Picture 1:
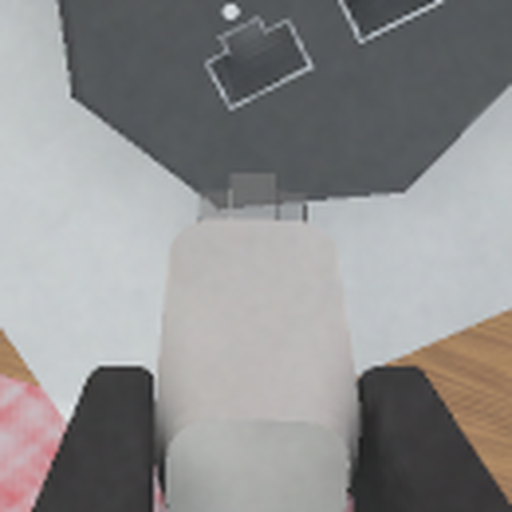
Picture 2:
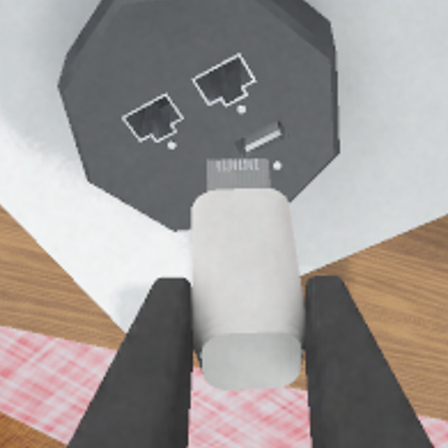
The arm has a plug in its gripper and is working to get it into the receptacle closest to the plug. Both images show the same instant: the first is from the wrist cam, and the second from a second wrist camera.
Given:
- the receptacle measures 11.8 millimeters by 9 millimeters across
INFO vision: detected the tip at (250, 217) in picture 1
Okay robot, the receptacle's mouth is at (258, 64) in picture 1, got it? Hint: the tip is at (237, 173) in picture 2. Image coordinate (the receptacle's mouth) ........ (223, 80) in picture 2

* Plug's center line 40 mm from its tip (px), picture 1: (255, 417)
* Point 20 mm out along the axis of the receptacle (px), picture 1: (266, 117)
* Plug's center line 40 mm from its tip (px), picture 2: (248, 317)
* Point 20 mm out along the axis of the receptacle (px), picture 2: (223, 126)
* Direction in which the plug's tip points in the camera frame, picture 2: [-0.05, -0.72, 0.69]
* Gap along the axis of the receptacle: 42 mm
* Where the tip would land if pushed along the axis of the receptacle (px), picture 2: (235, 66)
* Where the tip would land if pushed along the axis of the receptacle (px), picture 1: (238, 88)

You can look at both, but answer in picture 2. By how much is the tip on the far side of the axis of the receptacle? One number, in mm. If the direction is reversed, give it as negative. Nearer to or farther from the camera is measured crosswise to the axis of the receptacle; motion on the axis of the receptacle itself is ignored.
-3

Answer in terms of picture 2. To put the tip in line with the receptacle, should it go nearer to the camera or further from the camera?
Further

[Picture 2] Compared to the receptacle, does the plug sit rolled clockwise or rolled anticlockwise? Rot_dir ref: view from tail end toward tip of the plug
Clockwise

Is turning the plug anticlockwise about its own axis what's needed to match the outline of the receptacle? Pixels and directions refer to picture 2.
Yes

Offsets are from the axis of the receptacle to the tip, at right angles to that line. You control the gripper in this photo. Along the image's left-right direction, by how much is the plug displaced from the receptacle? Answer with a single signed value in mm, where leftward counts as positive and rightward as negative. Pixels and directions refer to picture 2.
-3 mm

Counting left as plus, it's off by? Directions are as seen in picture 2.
-3 mm

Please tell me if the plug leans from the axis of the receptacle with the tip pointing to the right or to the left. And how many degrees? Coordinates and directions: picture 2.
Left, 1.8°

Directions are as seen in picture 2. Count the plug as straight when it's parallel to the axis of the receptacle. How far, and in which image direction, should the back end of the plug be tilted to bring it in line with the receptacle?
1.8° to the left
